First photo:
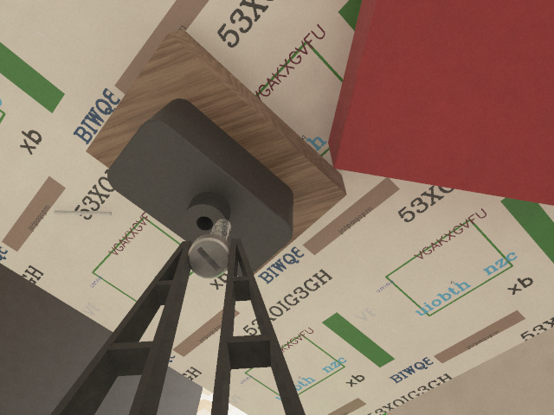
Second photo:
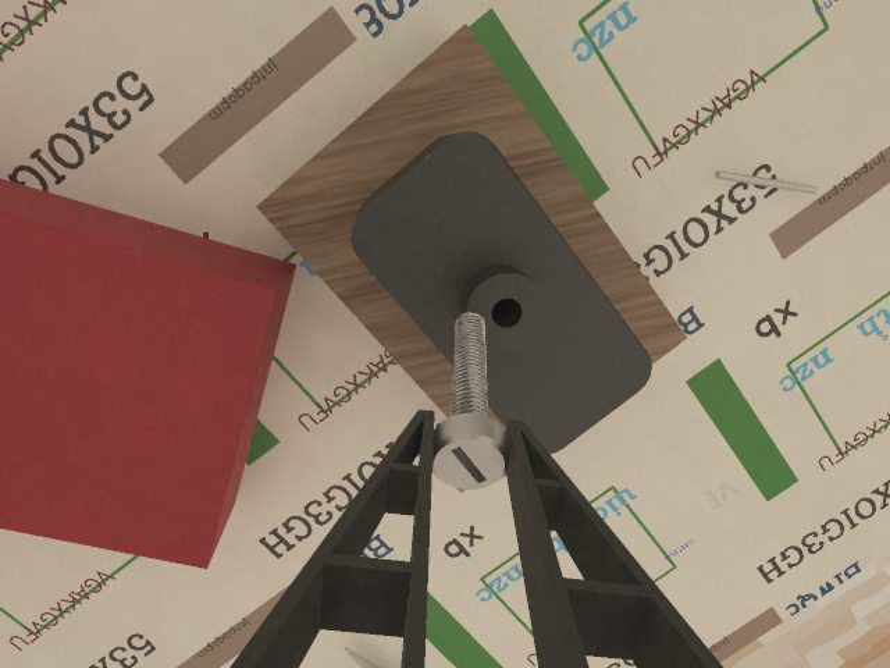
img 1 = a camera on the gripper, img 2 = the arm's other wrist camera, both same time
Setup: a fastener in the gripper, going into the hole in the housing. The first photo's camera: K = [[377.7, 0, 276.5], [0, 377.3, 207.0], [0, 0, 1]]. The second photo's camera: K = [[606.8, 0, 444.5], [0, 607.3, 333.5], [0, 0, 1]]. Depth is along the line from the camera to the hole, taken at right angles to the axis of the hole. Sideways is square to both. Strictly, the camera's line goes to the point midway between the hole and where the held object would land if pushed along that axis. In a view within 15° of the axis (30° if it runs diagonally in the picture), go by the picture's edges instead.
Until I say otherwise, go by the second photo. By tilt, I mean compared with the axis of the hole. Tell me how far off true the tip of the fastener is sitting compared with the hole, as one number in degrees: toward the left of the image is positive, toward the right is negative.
-15°
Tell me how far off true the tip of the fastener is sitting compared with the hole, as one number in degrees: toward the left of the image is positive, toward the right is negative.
-15°
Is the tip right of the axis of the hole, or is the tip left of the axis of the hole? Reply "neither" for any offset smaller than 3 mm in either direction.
Left
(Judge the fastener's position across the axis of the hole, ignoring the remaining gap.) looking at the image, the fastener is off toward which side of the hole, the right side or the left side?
the left side
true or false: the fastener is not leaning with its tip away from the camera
true
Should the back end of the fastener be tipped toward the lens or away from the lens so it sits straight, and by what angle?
Toward the lens, 11°
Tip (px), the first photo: [223, 226]
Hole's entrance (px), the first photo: [204, 223]
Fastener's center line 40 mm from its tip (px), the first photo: [212, 251]
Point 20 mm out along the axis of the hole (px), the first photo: [195, 246]
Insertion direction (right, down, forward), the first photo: [0.05, -0.48, 0.88]
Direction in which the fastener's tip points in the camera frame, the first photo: [-0.04, -0.18, 0.98]
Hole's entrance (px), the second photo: [506, 313]
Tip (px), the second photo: [470, 324]
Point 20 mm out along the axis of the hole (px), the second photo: [522, 335]
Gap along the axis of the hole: 6.5 mm
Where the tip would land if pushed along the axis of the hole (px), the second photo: [466, 317]
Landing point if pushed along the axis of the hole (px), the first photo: [225, 219]
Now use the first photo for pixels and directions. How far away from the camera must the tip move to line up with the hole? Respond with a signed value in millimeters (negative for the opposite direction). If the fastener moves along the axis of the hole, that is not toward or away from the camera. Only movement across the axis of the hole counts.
+6.2
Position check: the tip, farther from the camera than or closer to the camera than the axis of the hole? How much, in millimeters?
Closer, 6.2 mm
